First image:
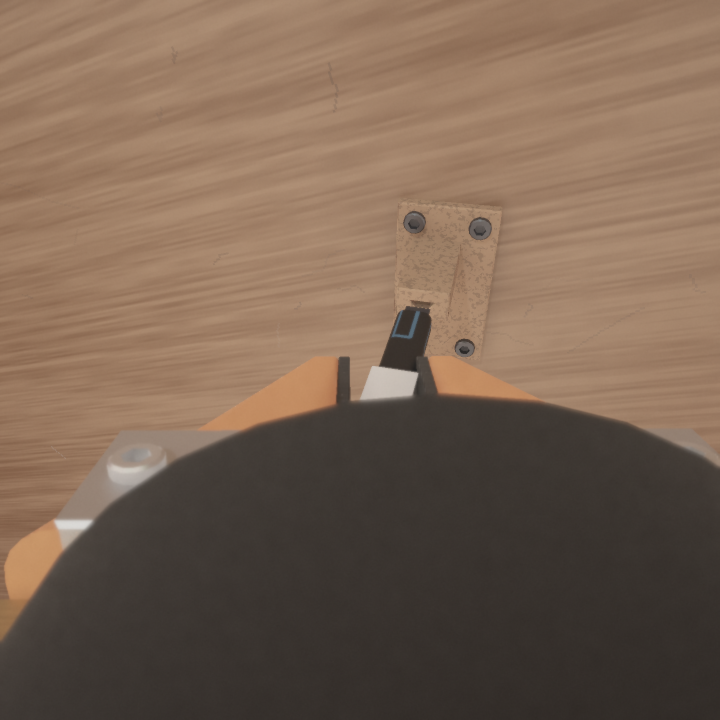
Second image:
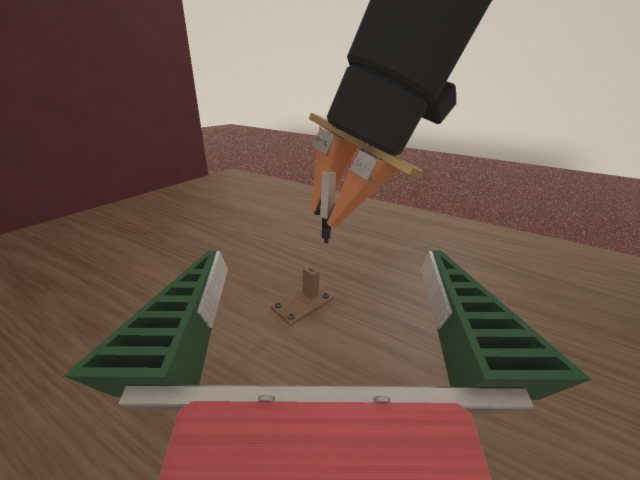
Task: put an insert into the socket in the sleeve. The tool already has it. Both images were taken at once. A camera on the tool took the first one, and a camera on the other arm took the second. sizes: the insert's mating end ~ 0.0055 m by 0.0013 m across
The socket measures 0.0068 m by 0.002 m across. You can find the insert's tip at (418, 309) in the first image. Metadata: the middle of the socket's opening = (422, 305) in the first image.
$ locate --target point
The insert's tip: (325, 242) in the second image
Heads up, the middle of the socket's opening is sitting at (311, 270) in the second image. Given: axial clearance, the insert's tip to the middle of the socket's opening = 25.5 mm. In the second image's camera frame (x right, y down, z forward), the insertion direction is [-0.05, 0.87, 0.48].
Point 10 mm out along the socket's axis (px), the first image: (416, 325)
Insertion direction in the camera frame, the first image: [0.24, -0.60, 0.76]
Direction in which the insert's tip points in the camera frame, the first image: [0.25, -0.60, 0.76]
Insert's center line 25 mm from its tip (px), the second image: (326, 218)
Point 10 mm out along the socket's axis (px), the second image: (311, 261)
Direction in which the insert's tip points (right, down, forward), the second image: [-0.03, 0.88, 0.47]
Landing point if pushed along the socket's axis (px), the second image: (324, 265)
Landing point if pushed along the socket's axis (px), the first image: (433, 255)
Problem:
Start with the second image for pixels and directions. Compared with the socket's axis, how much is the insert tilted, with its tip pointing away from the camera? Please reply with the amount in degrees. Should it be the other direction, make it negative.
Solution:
-0.7
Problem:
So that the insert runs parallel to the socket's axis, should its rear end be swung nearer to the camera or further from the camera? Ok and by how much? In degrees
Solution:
0.7° nearer
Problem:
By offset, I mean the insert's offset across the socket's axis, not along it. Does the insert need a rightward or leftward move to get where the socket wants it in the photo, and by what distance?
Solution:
Leftward, 12.3 mm
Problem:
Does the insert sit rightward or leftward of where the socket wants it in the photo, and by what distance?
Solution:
Rightward, 12.3 mm
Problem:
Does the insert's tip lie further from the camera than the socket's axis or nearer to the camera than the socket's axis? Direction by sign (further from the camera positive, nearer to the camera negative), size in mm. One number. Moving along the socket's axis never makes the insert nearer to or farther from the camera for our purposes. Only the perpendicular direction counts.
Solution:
+9.5
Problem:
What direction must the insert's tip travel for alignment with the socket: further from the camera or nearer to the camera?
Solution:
Nearer
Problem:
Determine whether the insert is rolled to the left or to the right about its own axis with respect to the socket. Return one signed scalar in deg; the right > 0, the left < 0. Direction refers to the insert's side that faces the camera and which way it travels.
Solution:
0.0
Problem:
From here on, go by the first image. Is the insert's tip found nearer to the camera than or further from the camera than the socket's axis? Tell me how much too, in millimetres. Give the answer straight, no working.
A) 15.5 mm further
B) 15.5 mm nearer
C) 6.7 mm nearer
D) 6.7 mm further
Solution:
B
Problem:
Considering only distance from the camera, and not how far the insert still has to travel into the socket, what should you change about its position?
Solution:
Move it farther from the camera
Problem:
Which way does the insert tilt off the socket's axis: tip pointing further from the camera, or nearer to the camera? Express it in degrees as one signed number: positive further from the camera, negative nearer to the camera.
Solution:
-0.2
